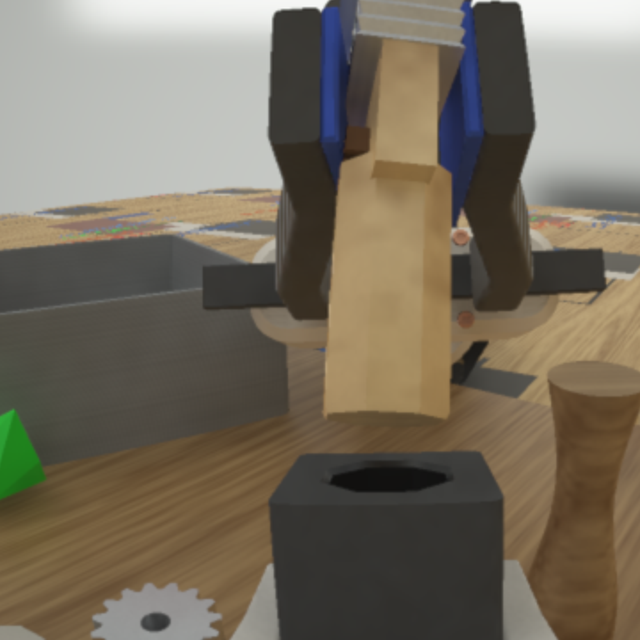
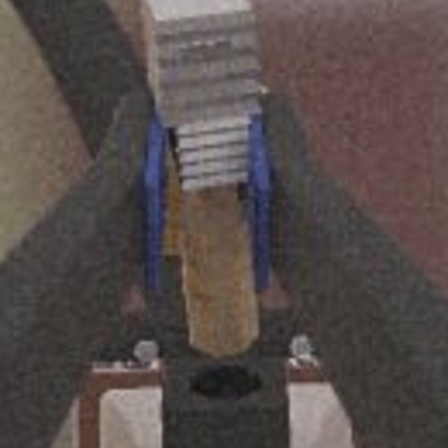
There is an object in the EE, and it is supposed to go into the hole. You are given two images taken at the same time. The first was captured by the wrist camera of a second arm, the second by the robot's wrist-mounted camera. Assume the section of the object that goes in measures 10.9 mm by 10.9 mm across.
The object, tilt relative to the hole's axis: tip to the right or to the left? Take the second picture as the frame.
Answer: Right

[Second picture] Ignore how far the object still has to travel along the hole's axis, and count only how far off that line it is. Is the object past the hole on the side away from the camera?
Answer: Yes

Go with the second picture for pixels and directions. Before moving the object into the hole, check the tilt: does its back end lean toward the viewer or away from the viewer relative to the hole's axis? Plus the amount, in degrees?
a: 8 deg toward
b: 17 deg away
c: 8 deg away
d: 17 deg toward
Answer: d

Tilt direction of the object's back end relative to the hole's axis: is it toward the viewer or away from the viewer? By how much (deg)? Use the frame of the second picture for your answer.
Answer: 17 deg toward
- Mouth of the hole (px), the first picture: (388, 474)
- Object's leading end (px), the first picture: (384, 419)
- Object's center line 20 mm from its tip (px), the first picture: (392, 215)
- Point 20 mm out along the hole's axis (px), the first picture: (383, 269)
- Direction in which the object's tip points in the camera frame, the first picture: [-0.02, 0.93, -0.35]
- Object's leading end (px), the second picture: (223, 334)
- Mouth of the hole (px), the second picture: (224, 381)
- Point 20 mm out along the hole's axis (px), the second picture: (221, 263)
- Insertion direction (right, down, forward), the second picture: [0.03, 0.99, 0.16]
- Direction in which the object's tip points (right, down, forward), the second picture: [0.07, 0.89, 0.45]
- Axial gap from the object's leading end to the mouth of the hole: 6 mm
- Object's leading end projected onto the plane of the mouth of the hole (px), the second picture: (224, 370)
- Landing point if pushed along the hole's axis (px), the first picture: (386, 487)
